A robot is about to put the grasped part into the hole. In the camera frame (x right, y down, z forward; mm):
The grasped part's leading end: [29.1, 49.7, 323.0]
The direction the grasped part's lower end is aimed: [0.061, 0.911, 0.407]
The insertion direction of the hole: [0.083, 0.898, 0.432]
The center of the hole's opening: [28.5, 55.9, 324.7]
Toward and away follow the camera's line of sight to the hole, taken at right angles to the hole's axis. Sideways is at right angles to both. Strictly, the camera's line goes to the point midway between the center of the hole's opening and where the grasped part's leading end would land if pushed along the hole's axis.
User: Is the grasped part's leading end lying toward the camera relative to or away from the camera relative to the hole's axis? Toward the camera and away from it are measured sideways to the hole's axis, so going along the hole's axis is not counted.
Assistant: Away

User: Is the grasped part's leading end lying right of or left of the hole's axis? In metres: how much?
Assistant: Right, 0.0011 m

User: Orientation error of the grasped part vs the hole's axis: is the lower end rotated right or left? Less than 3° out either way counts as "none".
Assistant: none

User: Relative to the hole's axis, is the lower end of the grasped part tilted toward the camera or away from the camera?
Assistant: Toward
